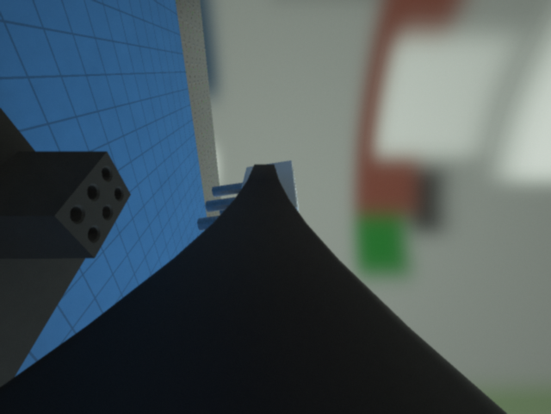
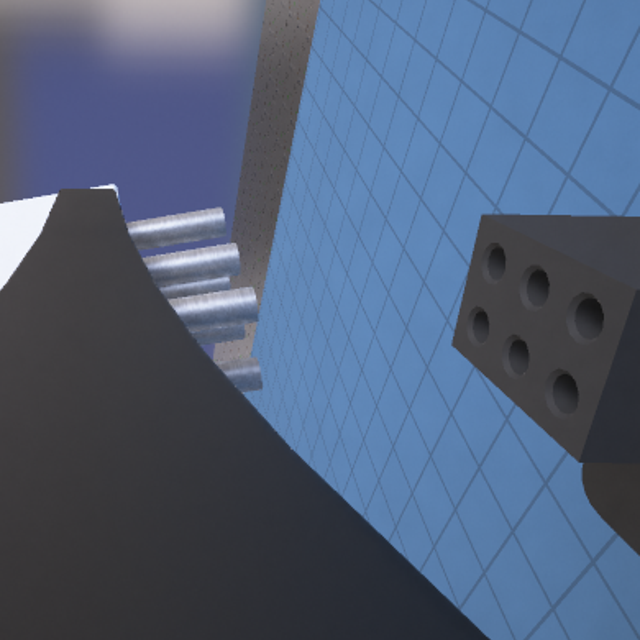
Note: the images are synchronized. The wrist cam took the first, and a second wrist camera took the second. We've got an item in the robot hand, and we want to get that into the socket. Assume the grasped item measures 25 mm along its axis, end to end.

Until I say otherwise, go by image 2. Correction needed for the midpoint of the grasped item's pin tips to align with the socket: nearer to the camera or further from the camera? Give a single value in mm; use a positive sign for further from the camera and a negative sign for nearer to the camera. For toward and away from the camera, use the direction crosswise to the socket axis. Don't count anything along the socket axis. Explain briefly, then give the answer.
Image 2: leading end at (239, 292), socket at (524, 323)
Image 1: leading end at (211, 217), socket at (101, 202)
Let g be the gap along the axis, d the offset away from image 2's camera, and s the offset downward in image 2
s ≈ -2.7 mm
In image 2 it looks 24.3 mm out along the axis: 0.85 g + 0.53 d + 0.01 s = 24.3
In image 1 it looks 4.4 mm across the axis (down is positive): -0.92 d - 0.39 s = 4.4
Solving: g = 30.9 mm, d = -3.6 mm
Final answer: +3.6
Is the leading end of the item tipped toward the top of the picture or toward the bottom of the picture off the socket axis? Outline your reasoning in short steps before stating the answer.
Leading end at (239, 292)
10 mm back along its center line: (142, 307)
If it were straight, that would be at (141, 290)
The difference has a component of 16.9 px toward the bottom of the picture
At about 9.8 px/mm, that's 16.9 / 9.8 = 1.7 mm
Its tail end leans asin(1.7 / 10) = 10° that way, so its leading end points toward the top of the picture
Final answer: up
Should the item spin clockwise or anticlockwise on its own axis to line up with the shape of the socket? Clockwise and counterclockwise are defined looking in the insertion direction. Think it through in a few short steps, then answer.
Across its leading end, its midline runs from (236, 249) to (242, 332)
Matched to the socket, that would run from (234, 244) to (244, 337)
So it's rolled about 12° clockwise
Final answer: anticlockwise
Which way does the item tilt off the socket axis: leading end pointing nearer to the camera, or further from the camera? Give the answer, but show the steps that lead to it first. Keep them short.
If it were straight, the item would be seen about 79° from end-on
It's seen about 83° from end-on
Its tail end leans 83 - 79 = 4° further from the camera, so its leading end points nearer to the camera
Final answer: nearer
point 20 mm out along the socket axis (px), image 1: (172, 202)
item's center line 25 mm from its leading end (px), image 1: (297, 206)
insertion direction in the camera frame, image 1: [-1.00, 0.00, -0.02]
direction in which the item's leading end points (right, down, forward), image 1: [-0.98, 0.13, 0.12]
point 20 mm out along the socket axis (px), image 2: (335, 319)
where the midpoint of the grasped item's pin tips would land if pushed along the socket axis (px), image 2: (547, 297)
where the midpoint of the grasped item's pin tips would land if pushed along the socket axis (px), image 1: (103, 218)
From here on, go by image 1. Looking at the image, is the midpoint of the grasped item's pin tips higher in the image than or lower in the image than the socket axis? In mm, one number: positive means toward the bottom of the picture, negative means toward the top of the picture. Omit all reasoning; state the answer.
+4.4
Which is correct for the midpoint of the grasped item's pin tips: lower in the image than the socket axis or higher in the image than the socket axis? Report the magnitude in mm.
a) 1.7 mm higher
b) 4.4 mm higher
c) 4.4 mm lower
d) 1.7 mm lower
c
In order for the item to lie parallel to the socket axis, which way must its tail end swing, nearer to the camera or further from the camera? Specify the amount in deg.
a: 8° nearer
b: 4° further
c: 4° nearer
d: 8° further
d
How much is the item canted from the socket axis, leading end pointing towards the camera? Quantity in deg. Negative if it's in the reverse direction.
-8
